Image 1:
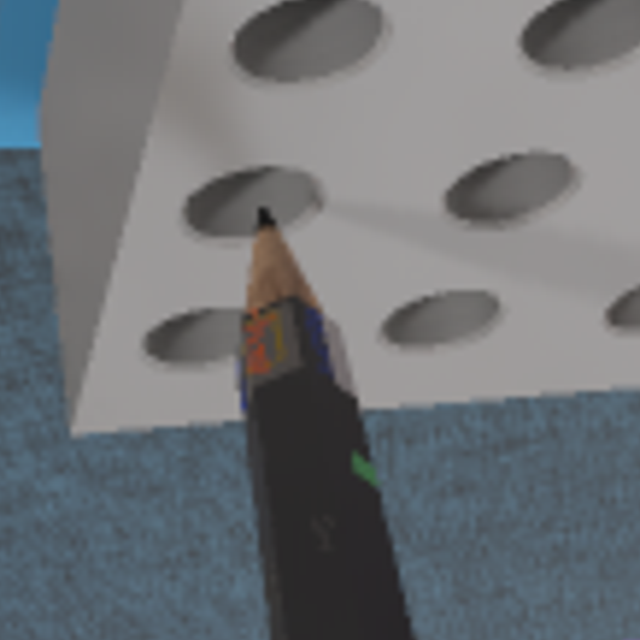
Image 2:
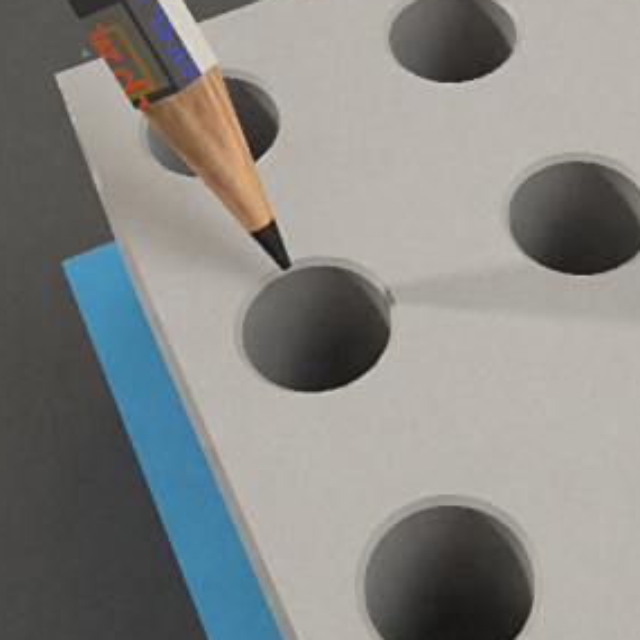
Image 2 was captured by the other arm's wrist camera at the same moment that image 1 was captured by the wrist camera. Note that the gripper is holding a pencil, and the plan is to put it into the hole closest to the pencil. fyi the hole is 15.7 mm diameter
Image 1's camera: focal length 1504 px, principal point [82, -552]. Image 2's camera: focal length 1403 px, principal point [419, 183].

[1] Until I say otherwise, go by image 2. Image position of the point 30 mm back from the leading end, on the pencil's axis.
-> [138, 22]
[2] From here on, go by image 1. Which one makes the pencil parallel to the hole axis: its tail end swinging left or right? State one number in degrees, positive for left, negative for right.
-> -1
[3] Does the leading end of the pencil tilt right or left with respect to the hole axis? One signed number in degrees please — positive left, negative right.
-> -1
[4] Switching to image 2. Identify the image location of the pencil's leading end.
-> [286, 267]
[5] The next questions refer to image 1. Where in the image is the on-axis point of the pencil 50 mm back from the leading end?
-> [328, 572]
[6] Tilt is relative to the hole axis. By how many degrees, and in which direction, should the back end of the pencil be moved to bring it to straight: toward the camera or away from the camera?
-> 34°, away from the camera
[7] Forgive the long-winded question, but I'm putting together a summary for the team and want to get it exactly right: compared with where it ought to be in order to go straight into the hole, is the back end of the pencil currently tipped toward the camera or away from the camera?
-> Toward
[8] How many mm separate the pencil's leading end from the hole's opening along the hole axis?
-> 3.3 mm
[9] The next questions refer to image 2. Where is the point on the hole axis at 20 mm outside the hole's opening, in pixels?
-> [292, 206]
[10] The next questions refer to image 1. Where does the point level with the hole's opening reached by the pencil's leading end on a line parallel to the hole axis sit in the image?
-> [257, 181]
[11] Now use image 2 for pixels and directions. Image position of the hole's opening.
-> [315, 323]
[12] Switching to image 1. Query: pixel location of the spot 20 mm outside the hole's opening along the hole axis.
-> [293, 402]
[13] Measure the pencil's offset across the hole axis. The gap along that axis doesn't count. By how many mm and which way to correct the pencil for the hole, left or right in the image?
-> 1.2 mm left
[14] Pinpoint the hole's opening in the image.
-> [252, 208]
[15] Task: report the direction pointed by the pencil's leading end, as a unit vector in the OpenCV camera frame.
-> [0.02, -0.04, 1.00]
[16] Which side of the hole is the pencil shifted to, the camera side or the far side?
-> The camera side, 5.5 mm.
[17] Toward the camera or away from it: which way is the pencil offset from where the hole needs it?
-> Toward
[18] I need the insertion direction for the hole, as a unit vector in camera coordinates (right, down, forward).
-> [-0.12, -0.58, 0.80]
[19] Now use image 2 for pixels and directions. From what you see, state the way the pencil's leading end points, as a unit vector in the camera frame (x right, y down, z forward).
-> [0.44, 0.81, 0.38]
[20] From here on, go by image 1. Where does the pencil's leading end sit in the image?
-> [263, 211]
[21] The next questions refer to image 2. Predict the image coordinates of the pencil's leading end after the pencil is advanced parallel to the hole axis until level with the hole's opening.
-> [290, 285]
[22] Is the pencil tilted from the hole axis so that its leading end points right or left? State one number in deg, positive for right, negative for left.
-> 18
